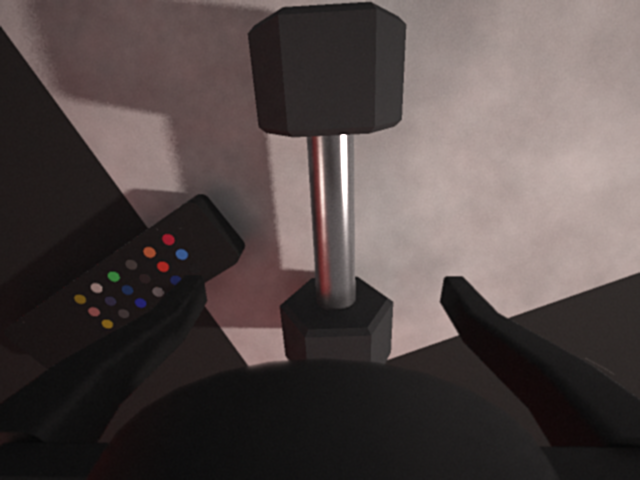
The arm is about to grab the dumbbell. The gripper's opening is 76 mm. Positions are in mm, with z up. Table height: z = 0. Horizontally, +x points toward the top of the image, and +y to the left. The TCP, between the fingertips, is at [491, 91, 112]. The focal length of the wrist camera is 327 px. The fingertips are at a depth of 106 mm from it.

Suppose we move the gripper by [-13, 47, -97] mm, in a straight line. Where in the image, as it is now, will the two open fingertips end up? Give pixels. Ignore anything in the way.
[184, 222] and [308, 222]

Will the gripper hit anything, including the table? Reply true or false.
true
